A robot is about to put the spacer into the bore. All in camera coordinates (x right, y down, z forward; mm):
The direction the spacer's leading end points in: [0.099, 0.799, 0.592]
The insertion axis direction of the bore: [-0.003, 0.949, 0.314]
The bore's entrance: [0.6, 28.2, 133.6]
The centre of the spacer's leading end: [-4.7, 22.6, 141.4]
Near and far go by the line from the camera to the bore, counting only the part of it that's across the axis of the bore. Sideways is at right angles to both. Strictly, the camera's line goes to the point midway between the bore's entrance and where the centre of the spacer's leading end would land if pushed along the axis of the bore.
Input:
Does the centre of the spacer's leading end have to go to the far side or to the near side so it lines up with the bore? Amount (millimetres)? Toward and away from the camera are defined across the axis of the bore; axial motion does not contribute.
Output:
9 mm to the near side
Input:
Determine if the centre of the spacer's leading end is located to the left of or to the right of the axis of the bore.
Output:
Left
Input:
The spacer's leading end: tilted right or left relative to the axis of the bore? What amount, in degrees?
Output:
6 deg right
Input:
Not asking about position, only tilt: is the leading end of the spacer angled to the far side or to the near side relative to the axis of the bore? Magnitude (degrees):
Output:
18 deg to the far side
